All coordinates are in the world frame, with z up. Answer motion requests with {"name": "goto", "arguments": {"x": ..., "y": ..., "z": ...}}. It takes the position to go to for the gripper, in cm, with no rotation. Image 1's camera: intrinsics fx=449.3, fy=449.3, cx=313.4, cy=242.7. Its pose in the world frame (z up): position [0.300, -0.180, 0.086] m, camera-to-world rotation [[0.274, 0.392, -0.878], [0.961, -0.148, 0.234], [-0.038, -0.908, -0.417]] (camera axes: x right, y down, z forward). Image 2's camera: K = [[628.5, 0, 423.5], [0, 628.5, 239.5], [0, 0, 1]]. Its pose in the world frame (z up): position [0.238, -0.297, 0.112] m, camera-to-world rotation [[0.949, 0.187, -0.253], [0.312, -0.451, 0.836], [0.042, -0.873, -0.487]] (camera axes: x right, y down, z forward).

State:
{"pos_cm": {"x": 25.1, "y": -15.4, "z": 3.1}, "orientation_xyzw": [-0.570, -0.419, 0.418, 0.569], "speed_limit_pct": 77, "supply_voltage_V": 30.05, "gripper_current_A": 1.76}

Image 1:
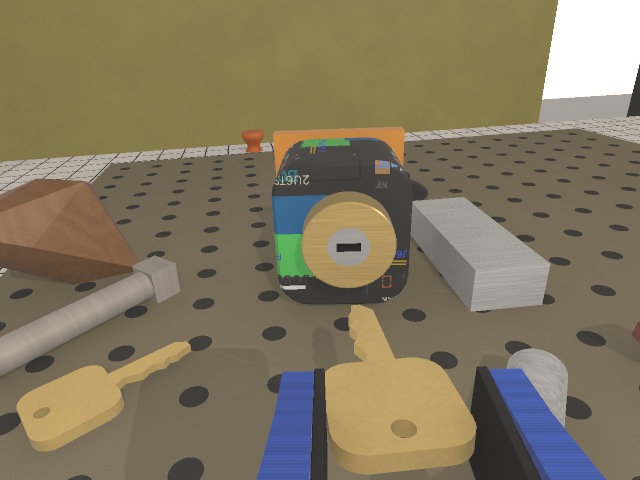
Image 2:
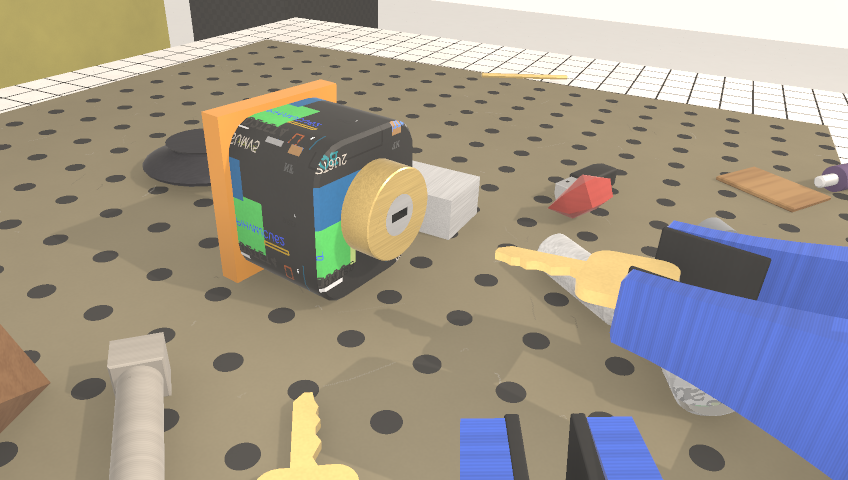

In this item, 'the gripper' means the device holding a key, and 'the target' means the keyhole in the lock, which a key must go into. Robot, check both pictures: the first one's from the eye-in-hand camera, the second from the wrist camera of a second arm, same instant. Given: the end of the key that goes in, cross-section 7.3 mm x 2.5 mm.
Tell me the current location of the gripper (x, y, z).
{"x": 25.1, "y": -15.4, "z": 3.1}
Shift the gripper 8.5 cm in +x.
{"name": "goto", "arguments": {"x": 33.6, "y": -15.4, "z": 3.1}}
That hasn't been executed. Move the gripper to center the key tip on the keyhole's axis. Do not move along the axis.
{"name": "goto", "arguments": {"x": 25.1, "y": -15.4, "z": 3.2}}
